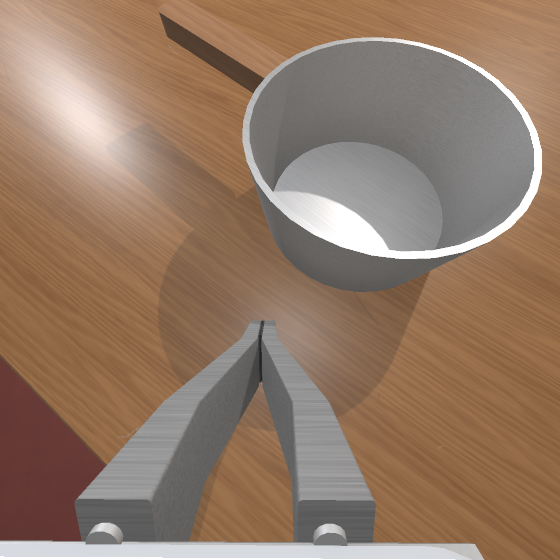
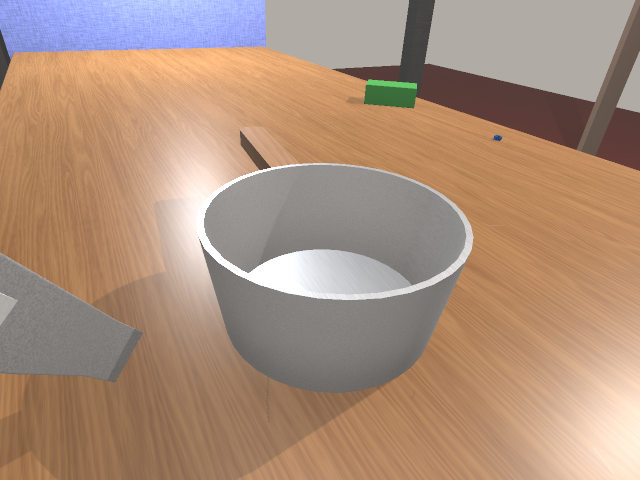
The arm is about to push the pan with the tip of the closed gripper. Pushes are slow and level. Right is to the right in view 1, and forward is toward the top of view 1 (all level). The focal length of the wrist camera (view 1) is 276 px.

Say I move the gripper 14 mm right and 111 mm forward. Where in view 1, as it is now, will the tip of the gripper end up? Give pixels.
(288, 171)

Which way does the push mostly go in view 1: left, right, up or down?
up

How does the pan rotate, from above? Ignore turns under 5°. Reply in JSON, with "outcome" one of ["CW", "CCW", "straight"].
{"outcome": "CW"}

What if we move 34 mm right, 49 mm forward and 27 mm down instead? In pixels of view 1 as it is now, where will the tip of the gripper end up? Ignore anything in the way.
(318, 273)
